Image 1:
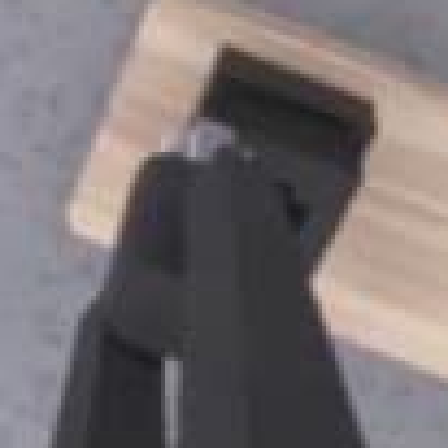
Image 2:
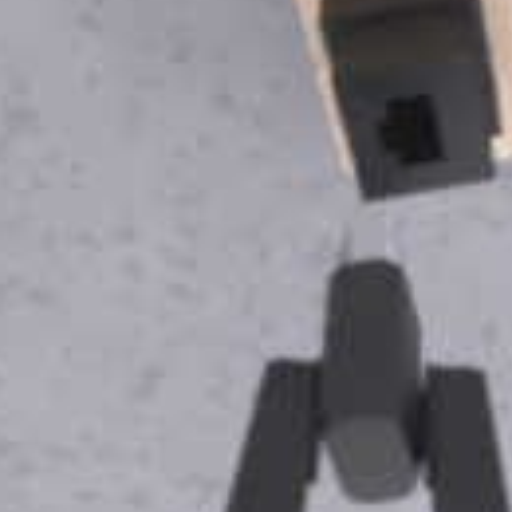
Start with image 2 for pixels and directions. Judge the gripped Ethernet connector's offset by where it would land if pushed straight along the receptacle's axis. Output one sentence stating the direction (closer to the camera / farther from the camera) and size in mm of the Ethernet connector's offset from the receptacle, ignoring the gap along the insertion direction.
The Ethernet connector is 13.8 mm farther from the camera.

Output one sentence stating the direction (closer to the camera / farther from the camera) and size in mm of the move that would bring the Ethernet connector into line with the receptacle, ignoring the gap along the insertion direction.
Move it 13.8 mm closer to the camera.

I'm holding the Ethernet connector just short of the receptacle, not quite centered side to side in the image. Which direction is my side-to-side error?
Leftward.

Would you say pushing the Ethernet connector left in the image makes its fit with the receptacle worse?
Yes
